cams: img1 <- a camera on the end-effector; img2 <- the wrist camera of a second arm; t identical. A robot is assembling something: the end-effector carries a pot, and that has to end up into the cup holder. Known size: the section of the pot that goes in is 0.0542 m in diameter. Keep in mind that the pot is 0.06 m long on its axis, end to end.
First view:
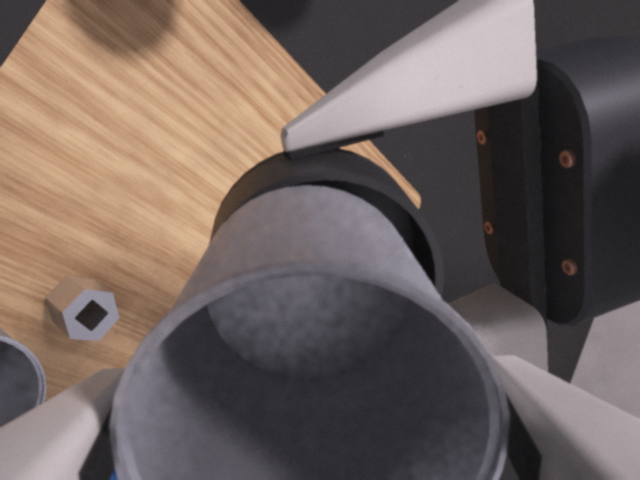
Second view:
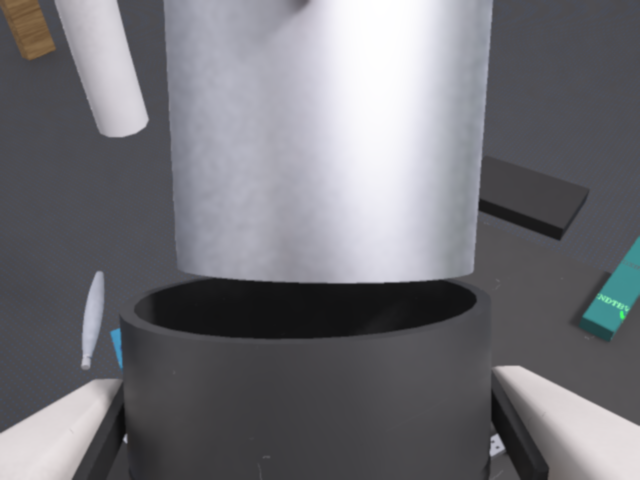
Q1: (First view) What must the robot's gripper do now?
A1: Tilt the pot's tail end 3 deg right and 2 deg away from the camera, pivoting on its leading end. Shift the pot 4 mm right and 4 mm away from the camera. Then slide it straight in.
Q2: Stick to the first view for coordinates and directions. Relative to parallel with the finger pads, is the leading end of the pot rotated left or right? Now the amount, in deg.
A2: 0 deg
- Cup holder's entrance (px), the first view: (325, 289)
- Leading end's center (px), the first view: (307, 288)
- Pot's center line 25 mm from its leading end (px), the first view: (308, 337)
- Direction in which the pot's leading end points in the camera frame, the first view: [-0.03, -0.34, 0.94]
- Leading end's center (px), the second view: (324, 266)
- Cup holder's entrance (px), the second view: (306, 294)
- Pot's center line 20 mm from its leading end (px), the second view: (326, 159)
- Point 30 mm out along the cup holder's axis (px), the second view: (302, 127)
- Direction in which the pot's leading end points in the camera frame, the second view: [-0.01, 1.00, 0.04]
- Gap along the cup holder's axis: 5 mm
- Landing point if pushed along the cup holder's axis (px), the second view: (325, 289)
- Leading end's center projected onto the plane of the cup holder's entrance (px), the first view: (306, 280)
